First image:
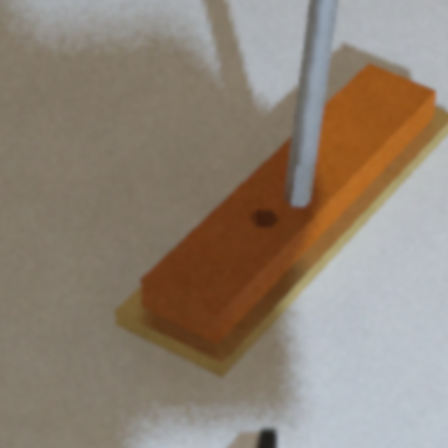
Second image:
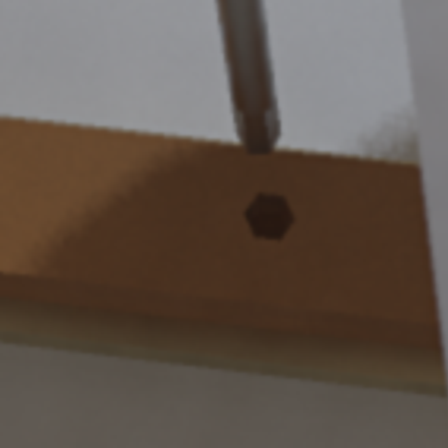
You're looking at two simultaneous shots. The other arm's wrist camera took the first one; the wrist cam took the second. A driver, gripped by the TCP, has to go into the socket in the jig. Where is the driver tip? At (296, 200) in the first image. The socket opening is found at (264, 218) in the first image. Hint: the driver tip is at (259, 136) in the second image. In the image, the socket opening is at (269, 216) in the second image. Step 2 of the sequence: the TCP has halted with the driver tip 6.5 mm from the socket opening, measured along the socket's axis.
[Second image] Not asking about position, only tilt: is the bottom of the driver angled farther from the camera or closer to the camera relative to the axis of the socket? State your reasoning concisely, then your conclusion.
If it were straight, the driver would be seen about 24° from end-on
It's seen about 26° from end-on
Its top leans 26 - 24 = 2° farther from the camera, so its bottom points closer to the camera
Answer: Closer
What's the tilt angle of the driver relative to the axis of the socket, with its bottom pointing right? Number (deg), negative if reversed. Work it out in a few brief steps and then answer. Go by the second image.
Bottom at (259, 136)
20 mm back along its center line: (246, 48)
If it were straight, that would be at (264, 55)
The difference has a component of 18.5 px left
At about 9.46 px/mm, that's 18.5 / 9.46 = 2.0 mm
Its top leans asin(2.0 / 20) = 6° that way, so its bottom points right
Answer: 6
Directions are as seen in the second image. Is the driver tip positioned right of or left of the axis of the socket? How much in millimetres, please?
1.8 mm left
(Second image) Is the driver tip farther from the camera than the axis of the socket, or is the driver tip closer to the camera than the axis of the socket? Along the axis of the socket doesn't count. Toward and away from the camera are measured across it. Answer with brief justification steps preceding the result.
The second image: bottom at (259, 136), socket at (269, 216)
The first image: bottom at (296, 200), socket at (264, 218)
Let g be the gap along the axis, d the offset away from the second image's camera, and s the offset to the right in the second image
s ≈ -1.8 mm
In the second image it looks 8.2 mm out along the axis: 0.37 g + 0.93 d + 0.01 s = 8.2
In the first image it looks 3.7 mm out along the axis: 0.74 g - 0.36 d - 0.57 s = 3.7
Solving: g = 6.6 mm, d = 6.2 mm
Answer: Farther
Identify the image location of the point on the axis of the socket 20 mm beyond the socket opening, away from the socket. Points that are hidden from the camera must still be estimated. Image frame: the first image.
(265, 139)
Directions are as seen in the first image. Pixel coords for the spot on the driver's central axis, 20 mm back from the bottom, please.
(308, 114)
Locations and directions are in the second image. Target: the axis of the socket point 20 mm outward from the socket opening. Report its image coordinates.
(275, 140)
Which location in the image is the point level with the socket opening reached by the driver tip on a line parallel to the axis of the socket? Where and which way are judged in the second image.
(257, 160)
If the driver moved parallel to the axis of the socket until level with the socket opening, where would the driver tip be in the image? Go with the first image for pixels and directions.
(295, 225)
